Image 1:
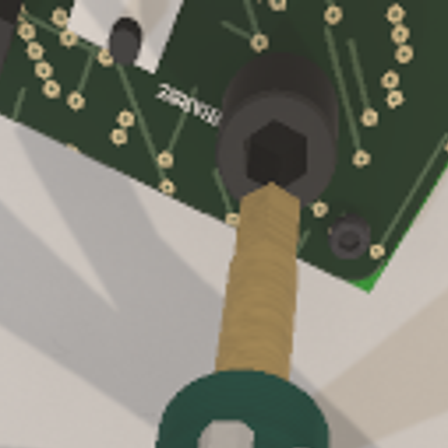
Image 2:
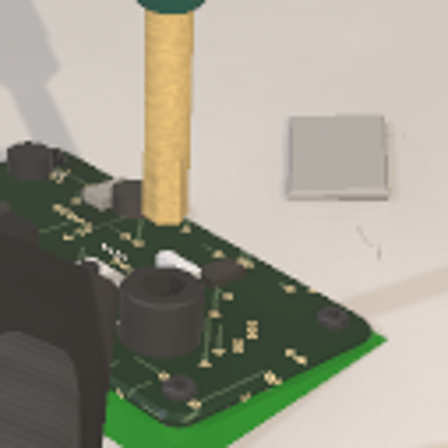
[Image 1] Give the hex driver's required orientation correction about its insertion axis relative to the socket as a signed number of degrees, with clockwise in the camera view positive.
-6°
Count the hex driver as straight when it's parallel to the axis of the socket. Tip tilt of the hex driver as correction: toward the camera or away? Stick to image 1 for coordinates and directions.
As correction, the tip should be tilted 2° away from the camera.
